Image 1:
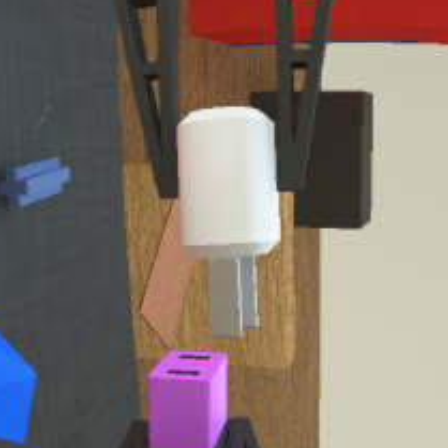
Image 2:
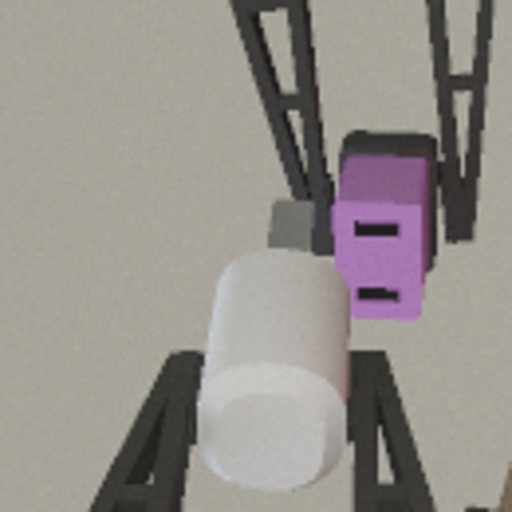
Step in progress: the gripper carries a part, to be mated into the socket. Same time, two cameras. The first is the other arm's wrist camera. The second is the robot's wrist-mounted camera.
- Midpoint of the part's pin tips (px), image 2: (290, 236)
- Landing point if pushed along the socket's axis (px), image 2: (301, 203)
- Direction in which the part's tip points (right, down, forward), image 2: [-0.08, -0.63, 0.77]
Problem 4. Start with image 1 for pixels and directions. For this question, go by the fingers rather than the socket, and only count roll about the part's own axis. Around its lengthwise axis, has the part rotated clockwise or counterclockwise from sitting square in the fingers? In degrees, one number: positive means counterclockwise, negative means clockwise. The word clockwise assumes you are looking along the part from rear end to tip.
-7.2
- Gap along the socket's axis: 11 mm
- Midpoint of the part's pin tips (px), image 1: (235, 332)
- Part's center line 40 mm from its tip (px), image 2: (272, 407)
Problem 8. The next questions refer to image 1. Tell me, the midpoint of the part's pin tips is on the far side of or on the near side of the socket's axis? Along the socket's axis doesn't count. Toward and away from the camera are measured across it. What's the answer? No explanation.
Near side
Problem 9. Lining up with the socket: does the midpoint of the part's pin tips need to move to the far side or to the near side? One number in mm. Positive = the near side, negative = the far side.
-13
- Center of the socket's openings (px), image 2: (377, 262)
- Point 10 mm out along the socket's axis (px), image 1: (189, 323)
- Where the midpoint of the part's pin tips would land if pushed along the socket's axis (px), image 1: (234, 381)
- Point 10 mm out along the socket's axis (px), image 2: (371, 293)
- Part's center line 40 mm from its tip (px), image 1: (227, 146)
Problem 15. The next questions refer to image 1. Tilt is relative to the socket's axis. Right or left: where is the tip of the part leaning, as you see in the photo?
right
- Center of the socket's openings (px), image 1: (189, 364)
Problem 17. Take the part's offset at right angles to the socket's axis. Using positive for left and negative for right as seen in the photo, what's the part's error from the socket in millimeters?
-10 mm
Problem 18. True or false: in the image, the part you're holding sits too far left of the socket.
False
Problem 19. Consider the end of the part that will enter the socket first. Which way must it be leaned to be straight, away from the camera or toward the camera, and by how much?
Away from the camera, 5.7°
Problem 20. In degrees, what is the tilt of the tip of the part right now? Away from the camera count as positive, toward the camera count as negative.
-5.7°
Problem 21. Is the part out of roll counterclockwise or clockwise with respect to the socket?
Clockwise
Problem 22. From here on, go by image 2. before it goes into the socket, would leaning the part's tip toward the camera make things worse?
yes
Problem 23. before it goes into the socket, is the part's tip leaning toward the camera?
yes
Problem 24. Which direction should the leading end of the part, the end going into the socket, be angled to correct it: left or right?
right
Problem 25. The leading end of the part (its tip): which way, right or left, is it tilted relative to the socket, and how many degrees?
Left, 6.1°
